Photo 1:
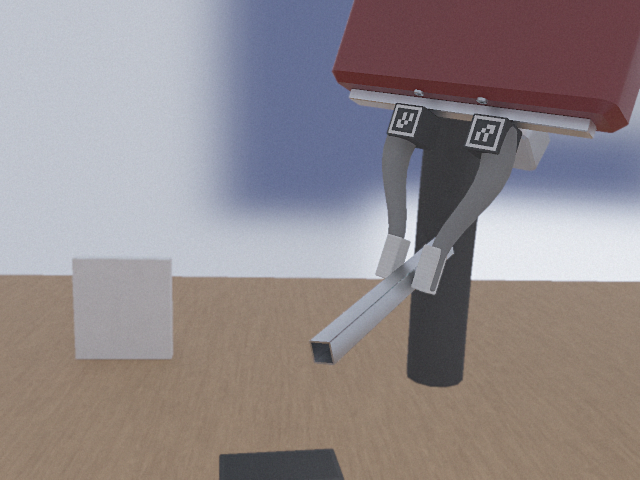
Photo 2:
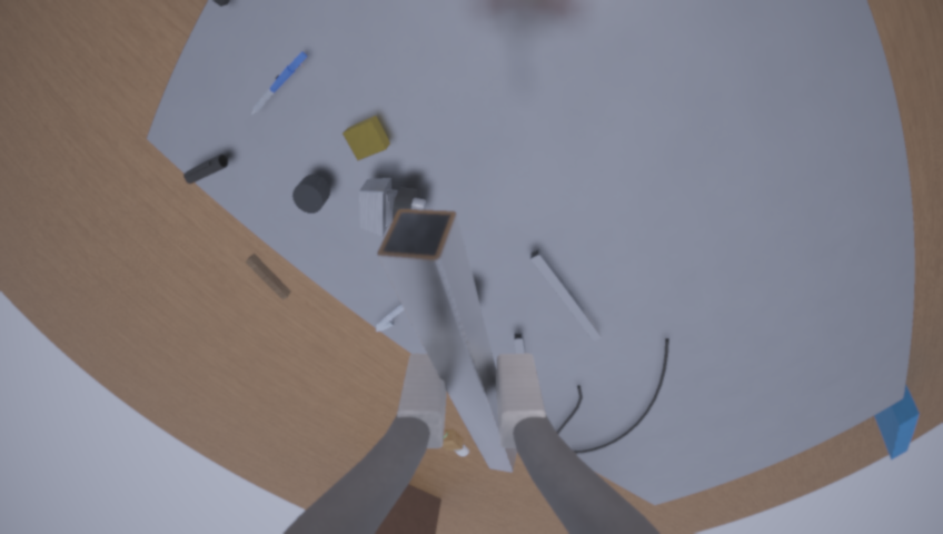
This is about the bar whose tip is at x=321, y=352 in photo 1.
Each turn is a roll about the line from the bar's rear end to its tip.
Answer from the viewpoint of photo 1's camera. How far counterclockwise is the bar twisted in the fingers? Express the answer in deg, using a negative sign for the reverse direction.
14
